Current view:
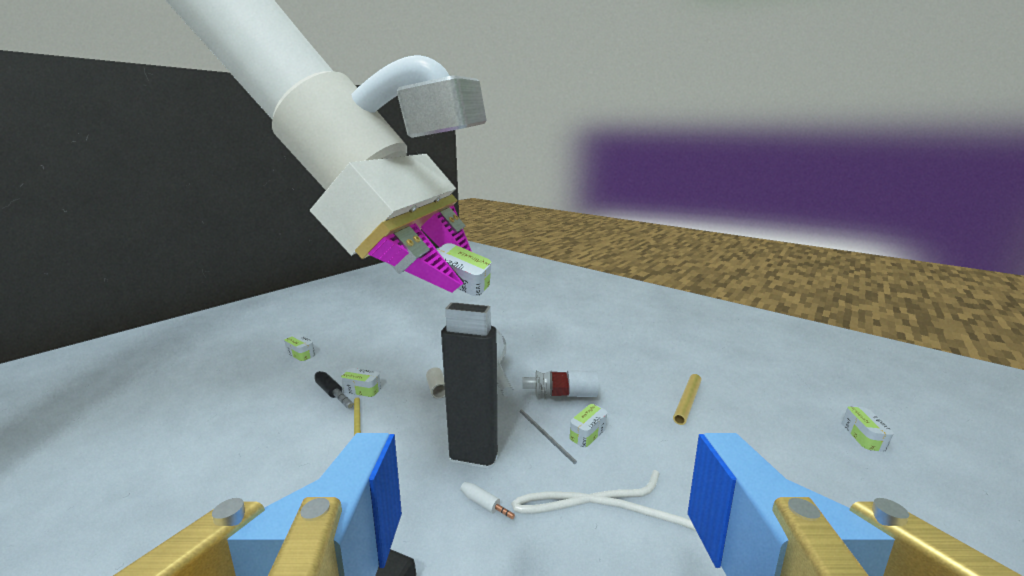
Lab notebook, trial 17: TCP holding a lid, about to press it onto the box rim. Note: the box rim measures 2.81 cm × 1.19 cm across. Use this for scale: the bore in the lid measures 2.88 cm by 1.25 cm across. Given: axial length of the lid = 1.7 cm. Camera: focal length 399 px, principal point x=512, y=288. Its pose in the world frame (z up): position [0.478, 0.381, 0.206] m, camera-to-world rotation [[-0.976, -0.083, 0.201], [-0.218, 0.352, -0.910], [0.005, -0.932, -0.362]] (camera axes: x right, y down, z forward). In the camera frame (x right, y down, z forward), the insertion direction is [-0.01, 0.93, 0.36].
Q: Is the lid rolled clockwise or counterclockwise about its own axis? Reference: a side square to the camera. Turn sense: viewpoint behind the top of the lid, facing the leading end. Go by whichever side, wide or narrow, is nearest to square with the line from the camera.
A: Clockwise

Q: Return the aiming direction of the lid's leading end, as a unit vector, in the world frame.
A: [0.16, -0.33, -0.93]

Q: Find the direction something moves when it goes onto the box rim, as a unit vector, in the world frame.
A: [0.00, 0.00, -1.00]

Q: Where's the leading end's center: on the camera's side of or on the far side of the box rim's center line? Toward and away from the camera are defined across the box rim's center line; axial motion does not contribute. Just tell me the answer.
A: Camera's side

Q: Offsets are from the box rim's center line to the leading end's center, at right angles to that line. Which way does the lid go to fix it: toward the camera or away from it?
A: Away from the camera, 6.9 mm.

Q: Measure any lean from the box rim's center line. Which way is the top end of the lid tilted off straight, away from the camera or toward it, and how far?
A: Toward the camera, 22 degrees

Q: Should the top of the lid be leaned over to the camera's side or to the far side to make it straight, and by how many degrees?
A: To the far side, 22 degrees.

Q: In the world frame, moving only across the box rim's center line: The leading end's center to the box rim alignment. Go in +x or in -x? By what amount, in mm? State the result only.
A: 0.5 mm -x

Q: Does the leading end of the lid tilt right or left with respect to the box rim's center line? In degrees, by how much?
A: 2° left

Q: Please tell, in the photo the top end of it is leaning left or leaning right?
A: right

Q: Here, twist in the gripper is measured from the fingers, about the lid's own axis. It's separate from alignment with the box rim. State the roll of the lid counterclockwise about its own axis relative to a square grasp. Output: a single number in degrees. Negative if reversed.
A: -14

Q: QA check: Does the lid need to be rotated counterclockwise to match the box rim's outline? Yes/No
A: Yes
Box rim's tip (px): x=468, y=307
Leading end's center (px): x=462, y=280
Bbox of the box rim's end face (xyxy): [444, 302, 491, 313]
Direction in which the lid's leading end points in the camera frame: [-0.09, 0.74, 0.67]
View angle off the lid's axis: 49°
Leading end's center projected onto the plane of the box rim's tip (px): x=463, y=312
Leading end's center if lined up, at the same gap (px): x=466, y=276
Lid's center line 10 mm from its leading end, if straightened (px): x=461, y=264
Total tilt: 22°
